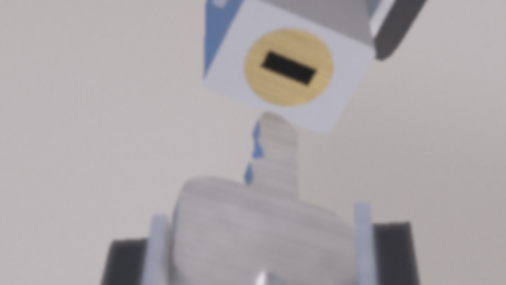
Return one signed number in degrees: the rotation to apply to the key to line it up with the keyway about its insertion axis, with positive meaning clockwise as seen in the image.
6.5
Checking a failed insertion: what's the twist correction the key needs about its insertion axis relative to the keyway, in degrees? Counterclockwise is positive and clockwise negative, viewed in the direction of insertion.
-6.5°
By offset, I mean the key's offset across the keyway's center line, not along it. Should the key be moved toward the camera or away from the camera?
toward the camera
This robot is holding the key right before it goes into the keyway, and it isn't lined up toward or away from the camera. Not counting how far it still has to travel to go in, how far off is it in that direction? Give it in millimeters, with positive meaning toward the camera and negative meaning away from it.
-1.2 mm
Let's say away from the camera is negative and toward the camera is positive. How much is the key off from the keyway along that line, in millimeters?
-1.2 mm
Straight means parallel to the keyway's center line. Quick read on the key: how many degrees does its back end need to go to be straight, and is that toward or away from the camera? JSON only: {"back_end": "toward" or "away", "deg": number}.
{"back_end": "away", "deg": 2.3}
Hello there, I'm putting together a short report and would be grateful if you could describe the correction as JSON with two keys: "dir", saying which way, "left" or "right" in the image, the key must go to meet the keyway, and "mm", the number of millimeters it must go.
{"dir": "right", "mm": 3.2}
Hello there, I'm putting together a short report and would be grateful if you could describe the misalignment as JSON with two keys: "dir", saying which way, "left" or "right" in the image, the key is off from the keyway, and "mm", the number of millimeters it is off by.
{"dir": "left", "mm": 3.2}
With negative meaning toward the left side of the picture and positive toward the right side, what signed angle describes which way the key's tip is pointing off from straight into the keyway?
+2.2°
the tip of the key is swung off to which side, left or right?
right
